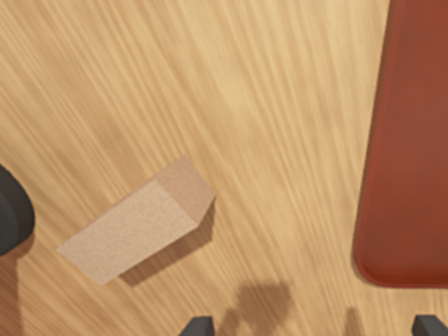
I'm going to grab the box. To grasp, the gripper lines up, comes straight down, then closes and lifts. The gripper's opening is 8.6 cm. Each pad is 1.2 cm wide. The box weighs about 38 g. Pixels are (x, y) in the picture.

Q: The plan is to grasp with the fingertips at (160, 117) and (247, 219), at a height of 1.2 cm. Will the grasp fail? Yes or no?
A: Yes
